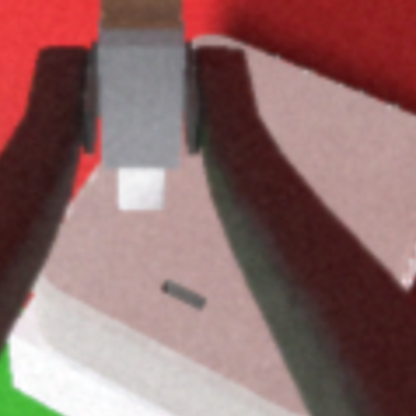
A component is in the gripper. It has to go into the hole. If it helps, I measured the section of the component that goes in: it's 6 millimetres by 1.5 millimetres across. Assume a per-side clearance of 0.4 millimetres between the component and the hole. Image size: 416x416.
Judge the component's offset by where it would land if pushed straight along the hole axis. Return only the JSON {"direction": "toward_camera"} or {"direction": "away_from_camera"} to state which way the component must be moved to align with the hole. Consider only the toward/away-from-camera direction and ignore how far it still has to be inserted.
{"direction": "toward_camera"}
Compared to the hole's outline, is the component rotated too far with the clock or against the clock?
against
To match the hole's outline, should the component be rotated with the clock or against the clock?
with
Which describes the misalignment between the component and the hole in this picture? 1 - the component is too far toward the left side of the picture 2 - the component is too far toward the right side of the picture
1
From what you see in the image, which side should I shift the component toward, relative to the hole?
The right
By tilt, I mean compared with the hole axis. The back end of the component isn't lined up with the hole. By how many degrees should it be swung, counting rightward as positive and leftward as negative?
+2°
